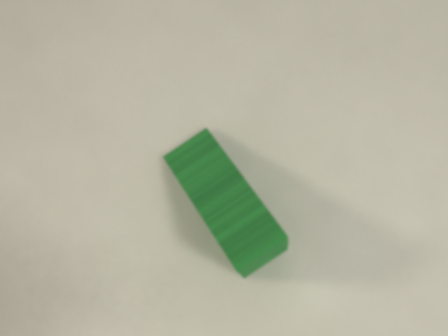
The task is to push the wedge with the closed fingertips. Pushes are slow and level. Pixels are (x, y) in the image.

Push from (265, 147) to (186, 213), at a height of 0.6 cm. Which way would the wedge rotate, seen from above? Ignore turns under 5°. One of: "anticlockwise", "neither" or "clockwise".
anticlockwise
